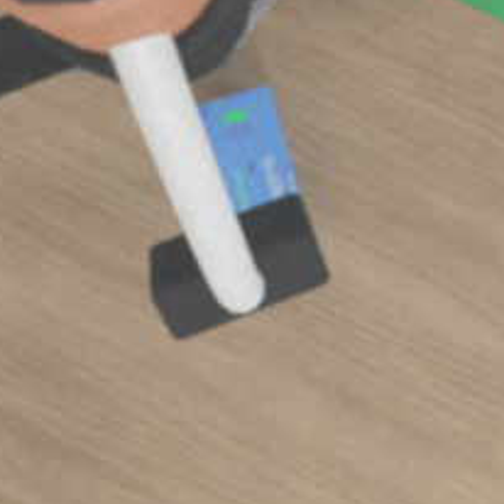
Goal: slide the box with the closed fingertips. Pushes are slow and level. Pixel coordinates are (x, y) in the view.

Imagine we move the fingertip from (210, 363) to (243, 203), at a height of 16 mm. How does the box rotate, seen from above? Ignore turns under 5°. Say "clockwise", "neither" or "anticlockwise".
neither
